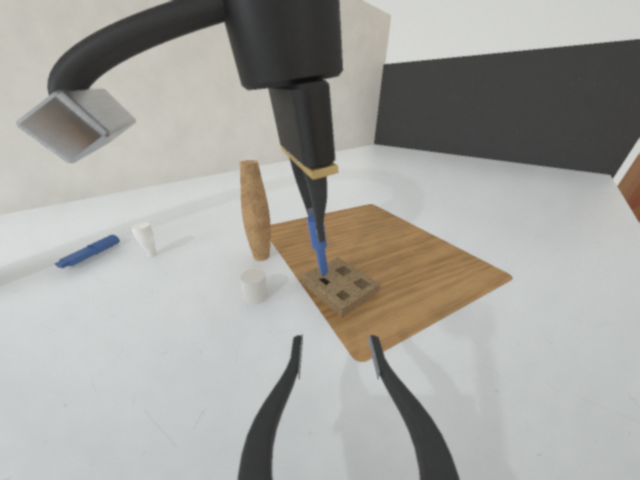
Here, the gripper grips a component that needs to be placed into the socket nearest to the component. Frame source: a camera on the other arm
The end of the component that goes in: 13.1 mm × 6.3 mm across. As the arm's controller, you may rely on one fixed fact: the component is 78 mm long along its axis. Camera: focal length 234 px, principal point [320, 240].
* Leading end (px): [323, 272]
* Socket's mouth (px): [324, 281]
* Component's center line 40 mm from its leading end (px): [319, 246]
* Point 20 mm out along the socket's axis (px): [325, 268]
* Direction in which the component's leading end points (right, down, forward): [0.12, 0.80, 0.59]
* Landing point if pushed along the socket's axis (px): [323, 280]
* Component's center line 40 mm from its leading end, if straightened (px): [324, 244]
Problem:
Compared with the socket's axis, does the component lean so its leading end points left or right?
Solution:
Right
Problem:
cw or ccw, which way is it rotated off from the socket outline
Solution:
cw
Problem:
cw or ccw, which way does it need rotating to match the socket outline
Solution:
ccw
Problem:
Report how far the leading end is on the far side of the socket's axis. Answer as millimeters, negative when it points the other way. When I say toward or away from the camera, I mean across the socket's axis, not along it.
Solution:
1.7
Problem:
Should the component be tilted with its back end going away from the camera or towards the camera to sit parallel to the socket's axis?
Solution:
Away
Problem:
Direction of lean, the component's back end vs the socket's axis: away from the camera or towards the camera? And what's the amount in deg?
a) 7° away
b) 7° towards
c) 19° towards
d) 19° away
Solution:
b
